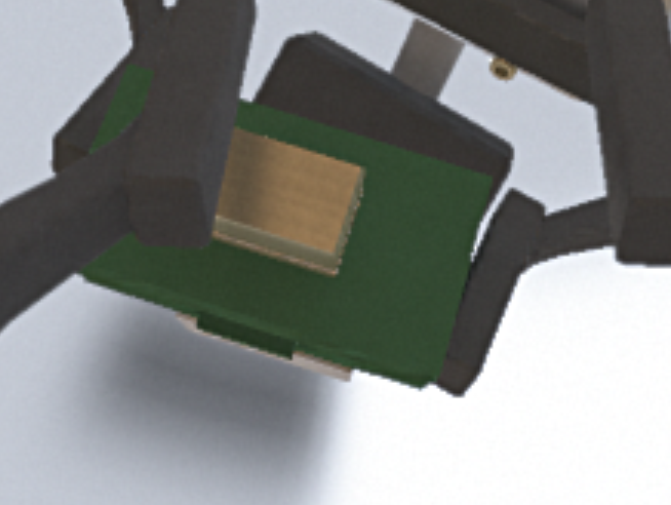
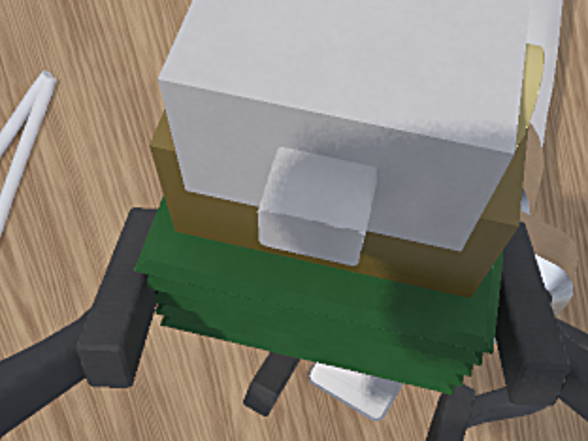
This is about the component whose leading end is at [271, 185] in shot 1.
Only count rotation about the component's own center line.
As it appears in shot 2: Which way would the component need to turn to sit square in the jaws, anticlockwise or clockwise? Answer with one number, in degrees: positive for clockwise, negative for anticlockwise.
-11
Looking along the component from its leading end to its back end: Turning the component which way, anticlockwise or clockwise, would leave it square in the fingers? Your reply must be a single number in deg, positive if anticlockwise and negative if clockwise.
-11
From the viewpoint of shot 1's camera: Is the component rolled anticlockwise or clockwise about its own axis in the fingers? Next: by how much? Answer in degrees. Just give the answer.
Anticlockwise, 11°
